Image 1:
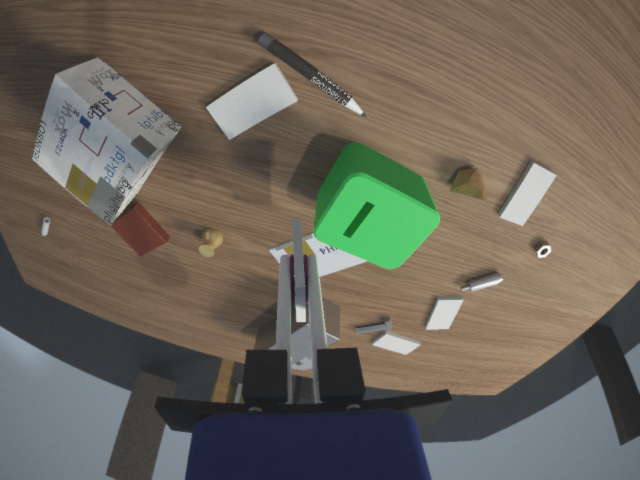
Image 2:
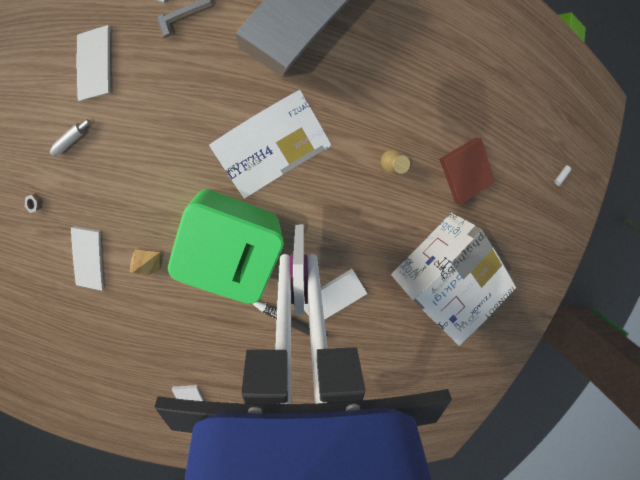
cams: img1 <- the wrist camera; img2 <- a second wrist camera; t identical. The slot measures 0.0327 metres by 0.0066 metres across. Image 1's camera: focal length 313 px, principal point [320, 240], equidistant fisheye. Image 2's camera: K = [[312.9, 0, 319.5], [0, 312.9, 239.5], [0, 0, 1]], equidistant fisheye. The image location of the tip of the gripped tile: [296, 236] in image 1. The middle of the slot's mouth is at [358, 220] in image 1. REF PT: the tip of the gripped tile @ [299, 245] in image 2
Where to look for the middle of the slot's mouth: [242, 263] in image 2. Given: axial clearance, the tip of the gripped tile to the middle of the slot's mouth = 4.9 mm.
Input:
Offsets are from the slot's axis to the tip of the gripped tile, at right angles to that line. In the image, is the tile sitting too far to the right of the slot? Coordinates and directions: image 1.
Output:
No
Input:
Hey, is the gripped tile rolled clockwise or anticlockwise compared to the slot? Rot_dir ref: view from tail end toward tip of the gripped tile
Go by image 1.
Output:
anticlockwise
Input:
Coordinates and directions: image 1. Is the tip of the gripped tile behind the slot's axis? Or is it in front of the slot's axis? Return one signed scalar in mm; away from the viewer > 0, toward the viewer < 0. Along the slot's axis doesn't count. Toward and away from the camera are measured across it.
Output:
13.5
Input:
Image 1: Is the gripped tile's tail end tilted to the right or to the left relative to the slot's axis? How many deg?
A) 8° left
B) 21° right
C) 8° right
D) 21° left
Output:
C
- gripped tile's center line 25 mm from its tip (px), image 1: [298, 261]
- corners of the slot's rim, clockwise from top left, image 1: [366, 201], [375, 205], [350, 238], [342, 234]
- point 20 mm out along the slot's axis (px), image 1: [359, 239]
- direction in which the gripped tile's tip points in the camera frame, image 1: [-0.09, -0.64, 0.77]
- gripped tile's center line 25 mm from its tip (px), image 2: [299, 261]
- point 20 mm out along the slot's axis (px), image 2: [242, 276]
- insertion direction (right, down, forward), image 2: [-0.19, -0.36, 0.91]
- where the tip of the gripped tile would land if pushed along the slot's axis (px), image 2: [298, 243]
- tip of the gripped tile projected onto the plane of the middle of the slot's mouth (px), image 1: [297, 232]
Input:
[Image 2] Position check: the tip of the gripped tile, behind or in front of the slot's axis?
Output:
in front
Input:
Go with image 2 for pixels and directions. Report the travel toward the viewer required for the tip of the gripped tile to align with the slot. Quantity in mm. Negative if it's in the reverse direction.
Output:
-11.0
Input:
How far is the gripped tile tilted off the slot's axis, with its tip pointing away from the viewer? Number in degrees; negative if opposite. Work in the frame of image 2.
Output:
-1
